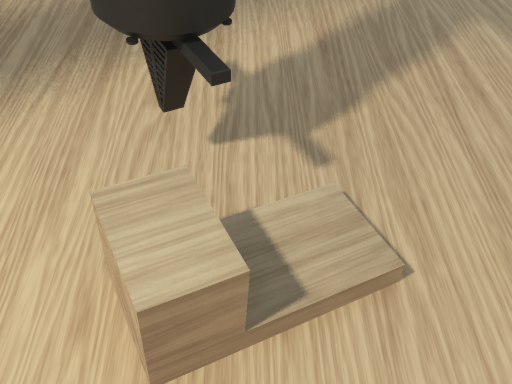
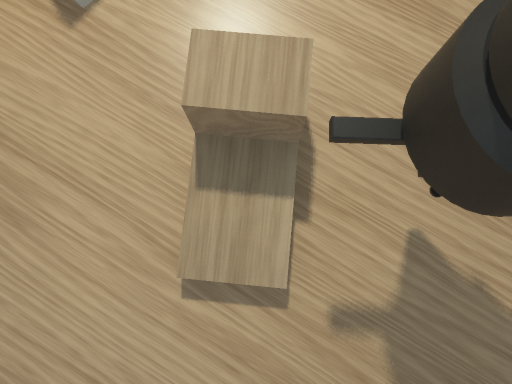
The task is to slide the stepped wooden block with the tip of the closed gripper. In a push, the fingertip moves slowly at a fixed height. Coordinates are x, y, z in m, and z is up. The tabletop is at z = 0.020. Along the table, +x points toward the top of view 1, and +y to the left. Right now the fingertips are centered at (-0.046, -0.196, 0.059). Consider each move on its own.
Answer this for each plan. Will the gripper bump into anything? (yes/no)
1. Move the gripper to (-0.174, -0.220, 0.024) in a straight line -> yes
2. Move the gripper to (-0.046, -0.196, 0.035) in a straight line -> no
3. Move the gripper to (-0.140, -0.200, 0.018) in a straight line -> yes
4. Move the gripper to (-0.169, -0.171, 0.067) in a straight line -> yes
